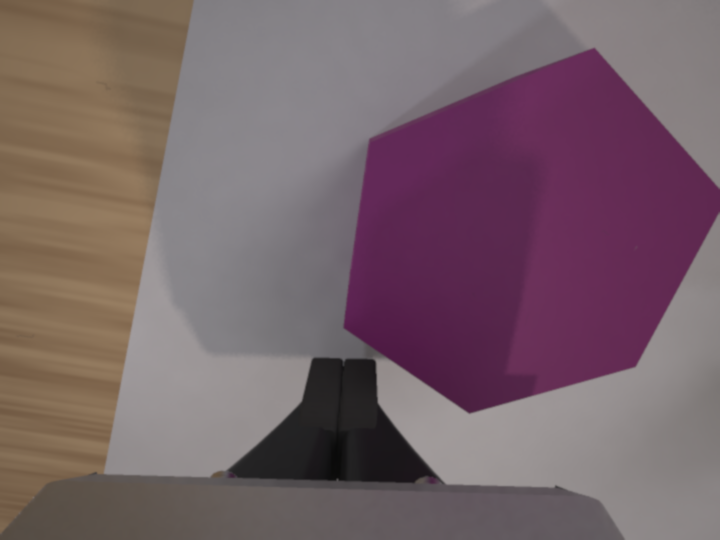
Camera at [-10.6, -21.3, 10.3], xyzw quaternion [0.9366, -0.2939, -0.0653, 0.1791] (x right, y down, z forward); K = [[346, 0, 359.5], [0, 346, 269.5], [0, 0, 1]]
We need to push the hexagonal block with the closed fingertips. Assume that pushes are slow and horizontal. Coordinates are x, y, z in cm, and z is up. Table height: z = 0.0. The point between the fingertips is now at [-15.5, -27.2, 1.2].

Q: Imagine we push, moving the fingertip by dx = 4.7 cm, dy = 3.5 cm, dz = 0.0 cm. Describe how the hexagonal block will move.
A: It slides, and turns clockwise by about 30° (seen from above).

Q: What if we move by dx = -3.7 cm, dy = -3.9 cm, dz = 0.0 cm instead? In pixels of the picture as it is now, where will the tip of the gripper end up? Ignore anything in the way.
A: [324, 494]
